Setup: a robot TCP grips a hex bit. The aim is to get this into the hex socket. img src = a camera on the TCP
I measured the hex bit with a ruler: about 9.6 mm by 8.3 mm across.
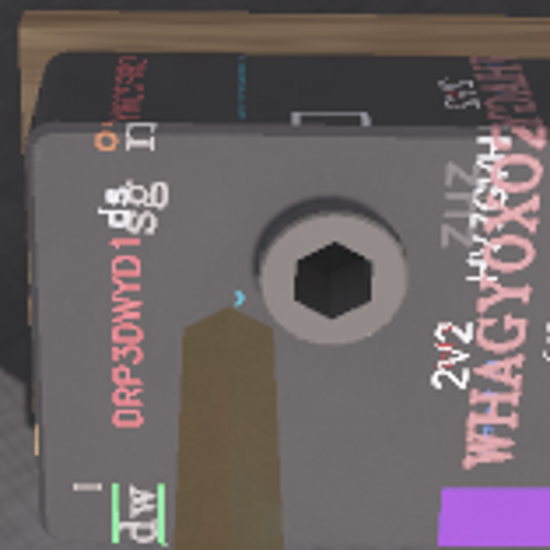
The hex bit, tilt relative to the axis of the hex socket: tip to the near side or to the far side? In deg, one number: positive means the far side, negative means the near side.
0
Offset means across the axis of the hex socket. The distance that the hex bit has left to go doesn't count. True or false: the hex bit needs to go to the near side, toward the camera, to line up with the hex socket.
False
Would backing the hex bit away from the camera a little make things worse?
No
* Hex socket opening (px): x=333, y=281
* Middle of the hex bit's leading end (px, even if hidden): x=228, y=348
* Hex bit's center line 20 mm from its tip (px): x=228, y=465
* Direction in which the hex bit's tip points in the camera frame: [0.00, -0.46, 0.89]
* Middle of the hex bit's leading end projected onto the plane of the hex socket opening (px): x=228, y=190
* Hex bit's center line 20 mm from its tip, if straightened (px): x=228, y=465
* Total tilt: 0 degrees
